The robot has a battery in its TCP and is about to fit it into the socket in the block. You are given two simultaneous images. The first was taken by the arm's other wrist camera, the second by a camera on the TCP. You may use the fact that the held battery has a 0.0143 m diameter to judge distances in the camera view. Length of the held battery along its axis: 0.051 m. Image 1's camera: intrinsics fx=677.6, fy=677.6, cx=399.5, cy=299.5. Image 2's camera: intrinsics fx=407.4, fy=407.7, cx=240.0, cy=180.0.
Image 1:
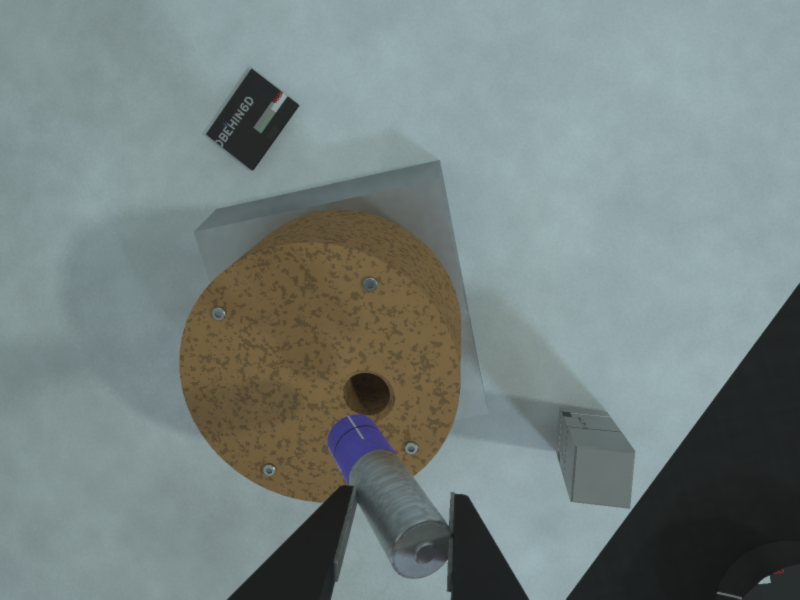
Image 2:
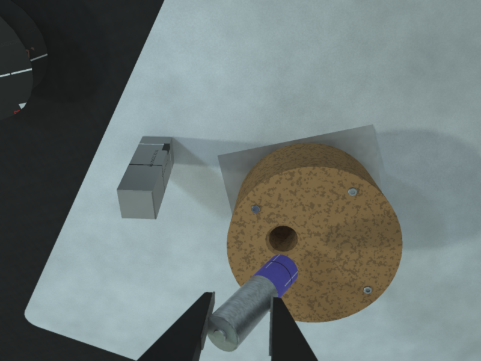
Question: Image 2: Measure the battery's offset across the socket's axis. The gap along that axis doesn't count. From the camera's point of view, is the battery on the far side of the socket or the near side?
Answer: The far side
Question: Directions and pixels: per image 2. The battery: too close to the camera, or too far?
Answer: Too far
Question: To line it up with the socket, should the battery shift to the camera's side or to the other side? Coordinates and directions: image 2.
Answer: the camera's side
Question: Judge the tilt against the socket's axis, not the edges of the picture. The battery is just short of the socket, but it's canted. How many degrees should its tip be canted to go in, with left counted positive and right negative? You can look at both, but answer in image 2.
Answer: +26°
